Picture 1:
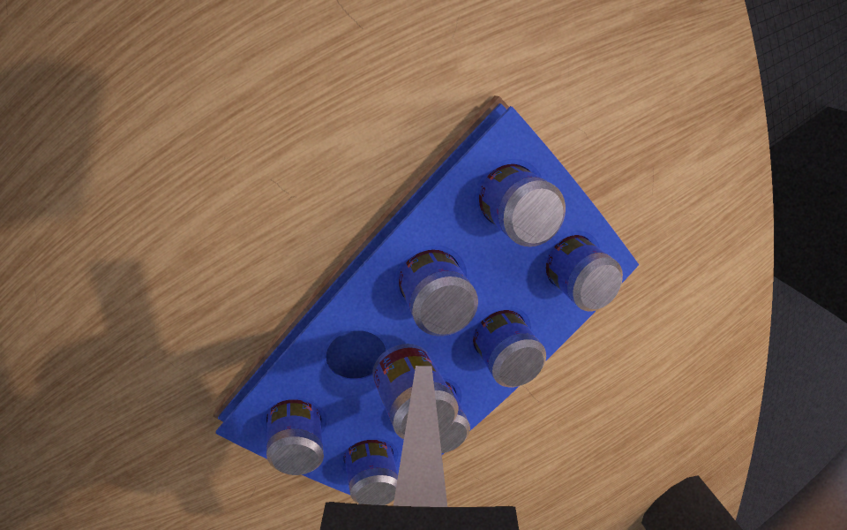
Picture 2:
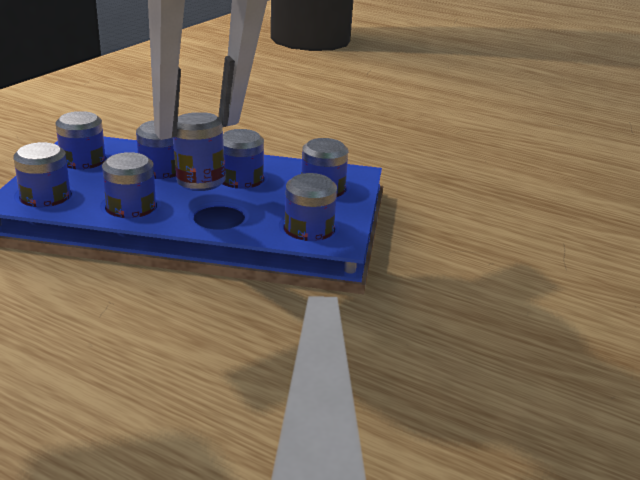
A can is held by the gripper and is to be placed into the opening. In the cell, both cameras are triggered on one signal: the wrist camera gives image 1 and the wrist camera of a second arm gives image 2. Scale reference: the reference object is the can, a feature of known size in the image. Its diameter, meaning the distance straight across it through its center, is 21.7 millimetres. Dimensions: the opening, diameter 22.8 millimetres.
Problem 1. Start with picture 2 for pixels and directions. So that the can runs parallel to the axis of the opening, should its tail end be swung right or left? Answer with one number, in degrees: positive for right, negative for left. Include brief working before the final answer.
Leading end at (201, 183)
30 mm back along its center line: (196, 119)
If it were straight, that would be at (199, 120)
The difference has a component of 3.3 px left
At about 2.35 px/mm, that's 3.3 / 2.35 = 1.4 mm
Its tail end leans asin(1.4 / 30) = 3° that way, so its leading end points right
So: 3

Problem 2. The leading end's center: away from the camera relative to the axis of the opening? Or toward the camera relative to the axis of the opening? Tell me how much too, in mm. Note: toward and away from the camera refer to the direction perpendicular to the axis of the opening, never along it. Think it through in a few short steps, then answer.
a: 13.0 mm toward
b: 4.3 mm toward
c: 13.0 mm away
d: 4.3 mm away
Picture 2: leading end at (201, 183), opening at (219, 215)
Picture 1: leading end at (400, 365), opening at (356, 357)
Let g be the gap along the axis, d the offset away from picture 2's camera, and s the offset to the right in picture 2
s ≈ -7.4 mm
In picture 2 it looks 14.2 mm out along the axis: 0.88 g + 0.48 d + 0.01 s = 14.2
In picture 1 it looks 14.9 mm across the axis (right is positive): 0.84 d - 0.54 s = 14.9
Solving: g = 9.1 mm, d = 13.0 mm
So: c

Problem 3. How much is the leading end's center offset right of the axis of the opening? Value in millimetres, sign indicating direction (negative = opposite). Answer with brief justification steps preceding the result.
Leading end at (201, 183), opening at (219, 215)
Gap along the axis ≈ 9.1 mm
Pushed straight in, it lands at (202, 201)
Its miss has a component of 16.6 px left
Scale that way ≈ 2.25 px/mm
Offset = 16.6 / 2.25 = 7.4 mm
So: -7.4

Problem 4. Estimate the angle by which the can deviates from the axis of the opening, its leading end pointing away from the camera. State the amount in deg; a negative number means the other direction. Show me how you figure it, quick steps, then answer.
If it were straight, the can would be seen about 64° from end-on
It's seen about 68° from end-on
Its tail end leans 68 - 64 = 4° away from the camera, so its leading end points toward the camera
So: -4
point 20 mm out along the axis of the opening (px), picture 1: (363, 391)
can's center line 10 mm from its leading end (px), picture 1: (408, 382)
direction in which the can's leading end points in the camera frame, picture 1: [-0.32, -0.40, 0.86]
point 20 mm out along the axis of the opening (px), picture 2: (218, 174)
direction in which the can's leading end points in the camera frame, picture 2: [0.00, 0.90, 0.44]
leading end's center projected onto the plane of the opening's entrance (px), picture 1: (395, 351)

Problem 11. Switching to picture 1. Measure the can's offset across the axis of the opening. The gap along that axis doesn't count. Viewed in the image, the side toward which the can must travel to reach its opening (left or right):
Left

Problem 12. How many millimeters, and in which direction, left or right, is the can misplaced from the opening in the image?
14.8 mm, right
